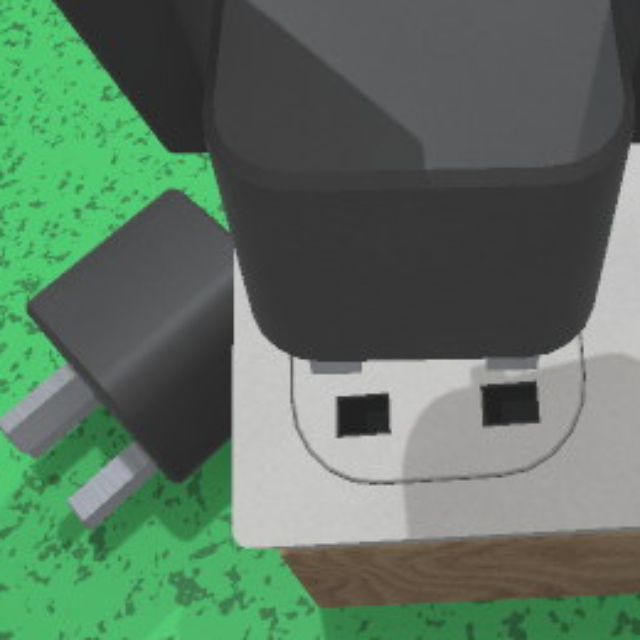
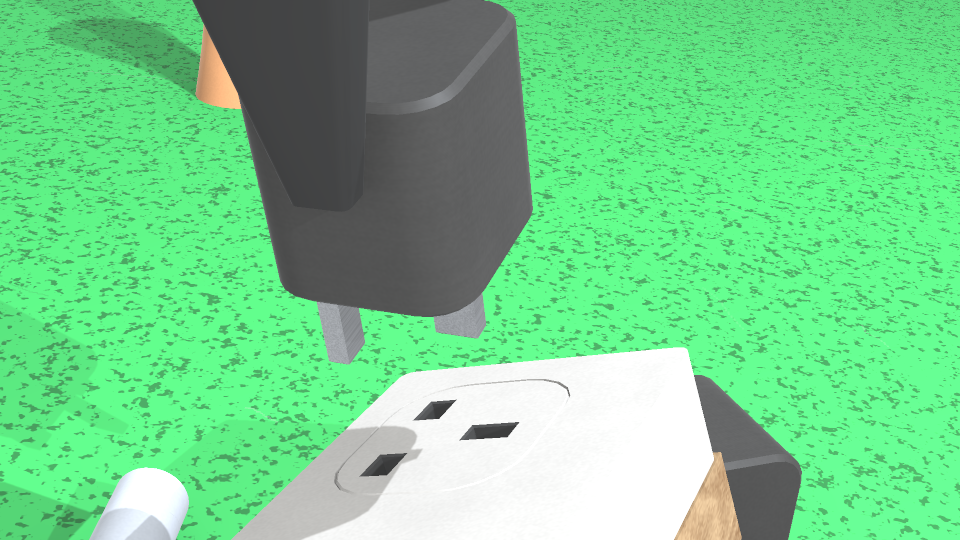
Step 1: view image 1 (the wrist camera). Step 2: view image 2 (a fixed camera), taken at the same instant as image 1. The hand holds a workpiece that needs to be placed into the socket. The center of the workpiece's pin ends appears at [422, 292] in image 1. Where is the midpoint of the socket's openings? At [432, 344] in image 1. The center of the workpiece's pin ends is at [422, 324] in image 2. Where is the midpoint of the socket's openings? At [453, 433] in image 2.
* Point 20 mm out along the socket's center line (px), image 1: [401, 319]
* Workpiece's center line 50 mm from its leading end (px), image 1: [417, 50]
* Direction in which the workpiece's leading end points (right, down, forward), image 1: [0.02, 0.59, 0.81]
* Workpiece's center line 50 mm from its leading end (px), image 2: [382, 67]
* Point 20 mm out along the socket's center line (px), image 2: [424, 335]
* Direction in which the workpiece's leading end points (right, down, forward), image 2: [0.10, 0.83, 0.55]
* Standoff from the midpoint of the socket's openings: 23.5 mm
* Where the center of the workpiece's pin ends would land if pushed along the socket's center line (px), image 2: [458, 442]
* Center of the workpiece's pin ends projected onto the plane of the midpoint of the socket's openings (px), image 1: [455, 324]

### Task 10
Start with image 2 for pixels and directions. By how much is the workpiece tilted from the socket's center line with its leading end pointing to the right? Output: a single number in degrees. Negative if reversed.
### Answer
-7

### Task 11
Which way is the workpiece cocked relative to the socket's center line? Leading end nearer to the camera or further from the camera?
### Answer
Further

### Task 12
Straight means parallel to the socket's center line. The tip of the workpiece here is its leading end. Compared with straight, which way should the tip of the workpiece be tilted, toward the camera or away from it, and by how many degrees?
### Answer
Toward the camera, 19°

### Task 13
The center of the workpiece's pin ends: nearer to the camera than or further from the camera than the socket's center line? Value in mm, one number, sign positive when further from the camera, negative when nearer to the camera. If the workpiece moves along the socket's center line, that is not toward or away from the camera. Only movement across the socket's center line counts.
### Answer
-4.6

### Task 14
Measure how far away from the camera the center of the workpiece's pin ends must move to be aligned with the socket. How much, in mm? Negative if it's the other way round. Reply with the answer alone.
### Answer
4.6
